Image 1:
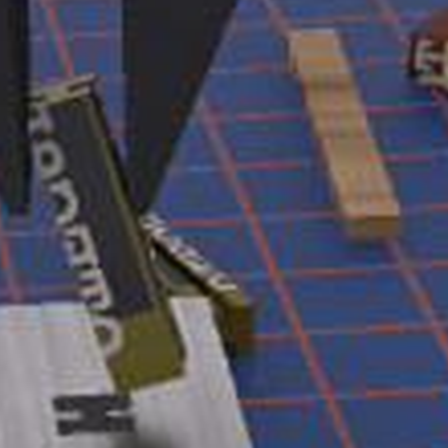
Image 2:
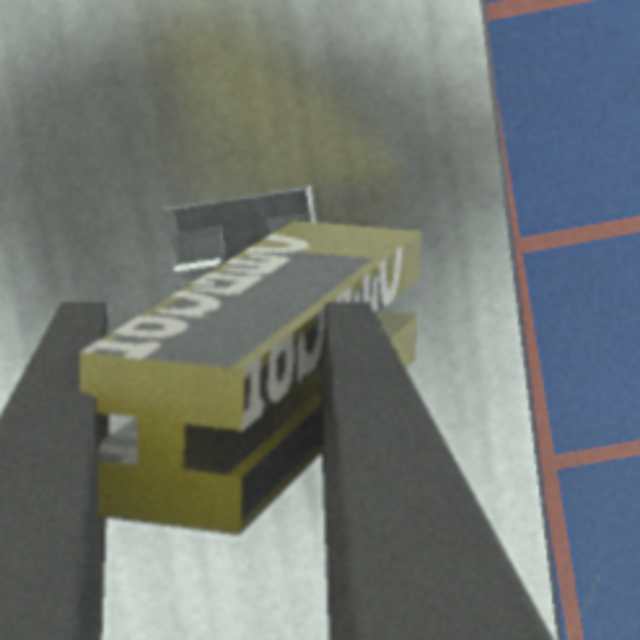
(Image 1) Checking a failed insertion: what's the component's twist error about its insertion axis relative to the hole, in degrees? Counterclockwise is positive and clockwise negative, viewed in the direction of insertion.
-9°
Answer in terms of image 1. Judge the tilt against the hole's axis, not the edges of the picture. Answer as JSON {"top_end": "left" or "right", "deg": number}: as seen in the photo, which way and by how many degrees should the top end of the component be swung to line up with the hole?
{"top_end": "right", "deg": 18}
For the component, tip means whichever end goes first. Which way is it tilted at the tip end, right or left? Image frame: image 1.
right
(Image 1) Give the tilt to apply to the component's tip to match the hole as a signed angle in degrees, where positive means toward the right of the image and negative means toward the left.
-18°
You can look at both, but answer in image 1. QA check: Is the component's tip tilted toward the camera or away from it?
The tip is tilted 8° toward the camera.
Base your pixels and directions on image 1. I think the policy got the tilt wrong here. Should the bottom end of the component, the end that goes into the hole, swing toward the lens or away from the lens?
away
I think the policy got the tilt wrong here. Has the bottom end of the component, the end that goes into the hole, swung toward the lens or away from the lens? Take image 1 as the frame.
toward
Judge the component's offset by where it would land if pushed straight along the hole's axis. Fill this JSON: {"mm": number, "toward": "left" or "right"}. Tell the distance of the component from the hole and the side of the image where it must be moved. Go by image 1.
{"mm": 6.6, "toward": "left"}
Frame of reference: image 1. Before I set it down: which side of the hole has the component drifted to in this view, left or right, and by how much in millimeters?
Right, 6.6 millimeters
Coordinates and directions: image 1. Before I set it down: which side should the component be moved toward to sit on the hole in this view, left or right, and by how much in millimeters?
Left, 6.6 millimeters
